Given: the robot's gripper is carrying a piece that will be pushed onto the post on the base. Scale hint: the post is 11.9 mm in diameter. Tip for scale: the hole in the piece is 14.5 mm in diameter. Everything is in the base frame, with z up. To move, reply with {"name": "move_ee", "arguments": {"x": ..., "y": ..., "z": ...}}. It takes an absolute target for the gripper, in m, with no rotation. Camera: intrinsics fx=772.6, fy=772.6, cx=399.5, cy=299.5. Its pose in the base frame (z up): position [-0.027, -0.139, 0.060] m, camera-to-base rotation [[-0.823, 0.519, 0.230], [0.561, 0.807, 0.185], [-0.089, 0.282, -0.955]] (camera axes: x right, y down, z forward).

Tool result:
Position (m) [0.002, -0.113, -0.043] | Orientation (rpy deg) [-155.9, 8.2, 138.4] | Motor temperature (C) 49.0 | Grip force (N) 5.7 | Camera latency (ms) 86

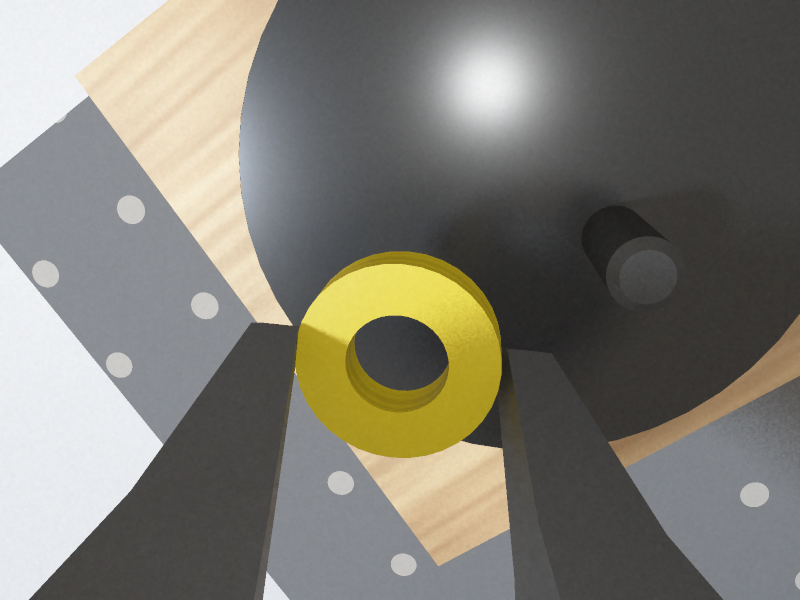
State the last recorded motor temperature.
49.0 C

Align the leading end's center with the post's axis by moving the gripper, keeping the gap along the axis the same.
{"name": "move_ee", "arguments": {"x": -0.033, "y": -0.100, "z": -0.043}}
